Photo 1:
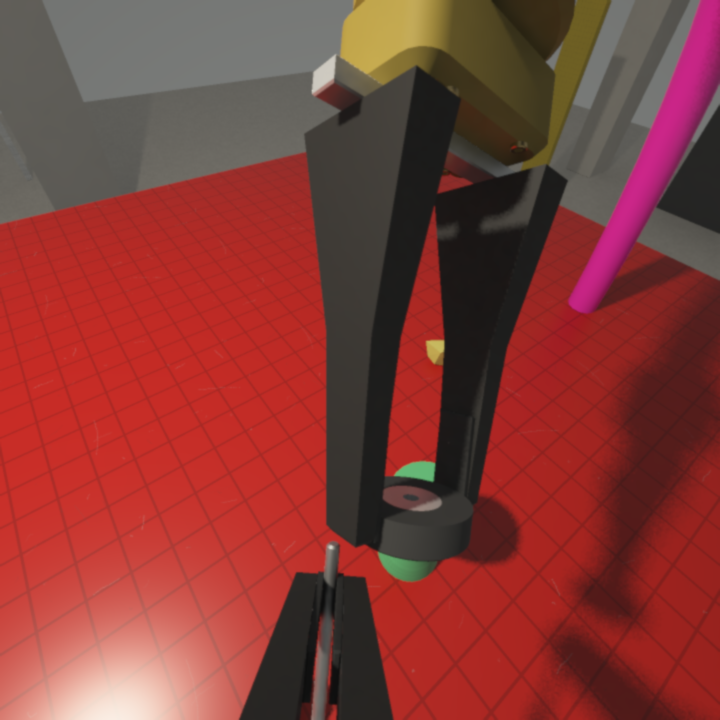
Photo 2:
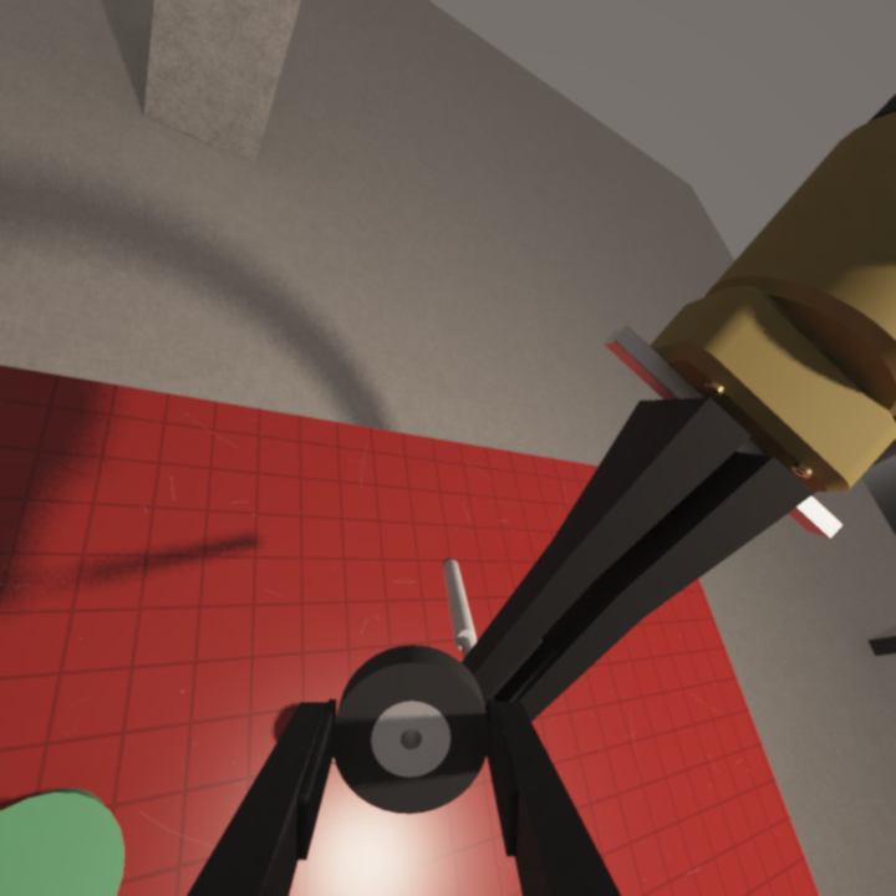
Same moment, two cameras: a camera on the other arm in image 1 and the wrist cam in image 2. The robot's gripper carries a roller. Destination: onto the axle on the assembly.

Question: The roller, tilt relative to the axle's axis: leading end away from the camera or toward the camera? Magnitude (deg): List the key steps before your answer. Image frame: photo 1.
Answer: If it were straight, the roller would be seen about 65° from end-on
It's seen about 65° from end-on
Its rear end leans 65 - 65 = 0°
Final answer: 0°
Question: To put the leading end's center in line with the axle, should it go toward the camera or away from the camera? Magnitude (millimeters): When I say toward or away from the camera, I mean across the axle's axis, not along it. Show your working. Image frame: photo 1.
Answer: Photo 1: leading end at (407, 529), axle at (333, 543)
Photo 2: leading end at (411, 714), axle at (486, 743)
Let g be the gap along the axis, d the offset away from photo 1's camera, and s the offset to the right in photo 1
s ≈ 22.4 mm
In photo 1 it looks 5.7 mm out along the axis: 0.88 g + 0.47 d - 0.04 s = 5.7
In photo 2 it looks -17.4 mm across the axis (right is positive): -0.84 d - 0.54 s = -17.4
Solving: g = 4.1 mm, d = 6.3 mm
Final answer: 6.3 mm toward
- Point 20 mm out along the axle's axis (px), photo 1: (339, 479)
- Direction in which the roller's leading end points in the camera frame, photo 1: [-0.09, 0.99, 0.06]
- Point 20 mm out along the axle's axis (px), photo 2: (497, 800)
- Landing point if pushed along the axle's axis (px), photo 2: (412, 704)
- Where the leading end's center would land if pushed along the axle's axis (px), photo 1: (406, 542)
